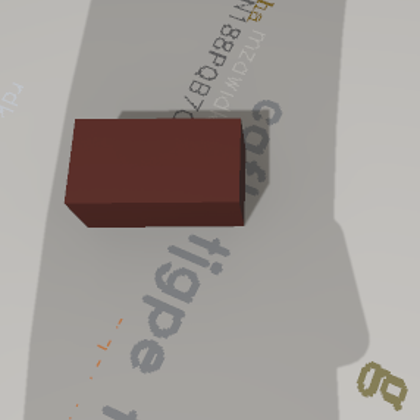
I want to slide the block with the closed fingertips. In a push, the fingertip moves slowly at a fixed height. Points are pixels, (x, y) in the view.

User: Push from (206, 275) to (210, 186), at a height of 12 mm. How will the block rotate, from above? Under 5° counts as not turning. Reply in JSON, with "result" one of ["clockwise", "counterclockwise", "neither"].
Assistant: {"result": "counterclockwise"}
